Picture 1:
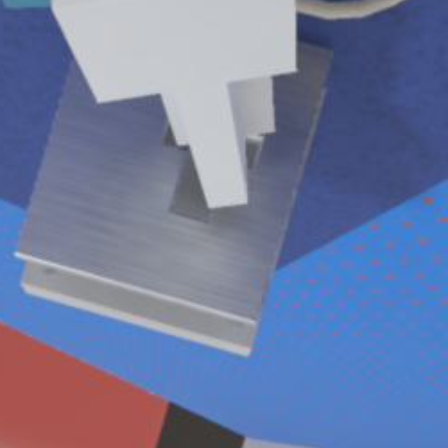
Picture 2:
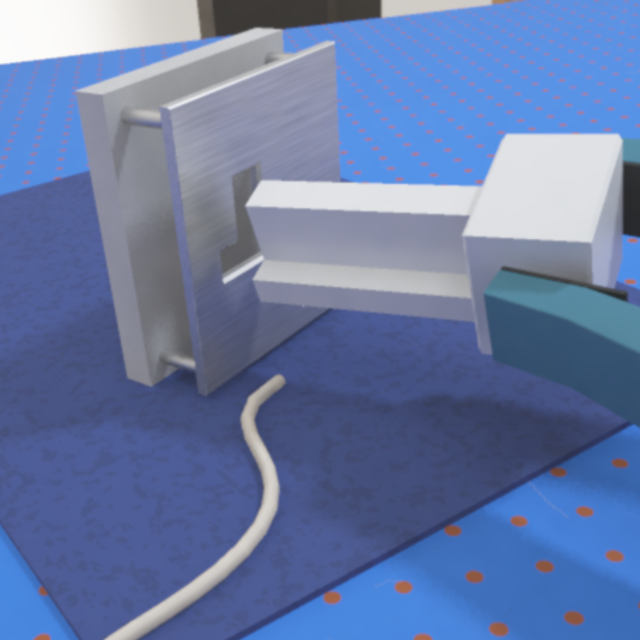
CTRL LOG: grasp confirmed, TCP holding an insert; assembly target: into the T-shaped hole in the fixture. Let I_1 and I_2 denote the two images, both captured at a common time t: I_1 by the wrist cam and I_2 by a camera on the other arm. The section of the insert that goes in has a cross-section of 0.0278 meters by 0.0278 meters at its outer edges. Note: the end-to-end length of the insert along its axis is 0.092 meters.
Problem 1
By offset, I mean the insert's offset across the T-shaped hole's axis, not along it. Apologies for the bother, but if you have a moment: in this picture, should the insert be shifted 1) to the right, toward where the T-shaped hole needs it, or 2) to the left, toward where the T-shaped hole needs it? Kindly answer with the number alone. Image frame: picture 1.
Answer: 2
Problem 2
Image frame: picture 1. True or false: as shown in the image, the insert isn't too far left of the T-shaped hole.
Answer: True
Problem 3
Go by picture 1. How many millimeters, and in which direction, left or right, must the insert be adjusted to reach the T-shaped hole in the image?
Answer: 6 mm, left
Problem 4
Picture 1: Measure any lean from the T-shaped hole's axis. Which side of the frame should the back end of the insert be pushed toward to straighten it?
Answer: Right
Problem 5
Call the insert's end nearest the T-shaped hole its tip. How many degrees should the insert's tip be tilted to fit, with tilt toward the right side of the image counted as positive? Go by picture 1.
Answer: -11°
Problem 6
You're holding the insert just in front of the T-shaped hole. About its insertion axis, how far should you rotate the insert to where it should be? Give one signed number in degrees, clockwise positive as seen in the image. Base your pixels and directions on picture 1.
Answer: +18°
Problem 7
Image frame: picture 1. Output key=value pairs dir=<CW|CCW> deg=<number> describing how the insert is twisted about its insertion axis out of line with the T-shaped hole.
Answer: dir=CCW deg=18
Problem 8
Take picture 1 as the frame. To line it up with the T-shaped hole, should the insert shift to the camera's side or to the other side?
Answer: the other side
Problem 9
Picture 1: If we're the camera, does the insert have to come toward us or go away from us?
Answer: away from us
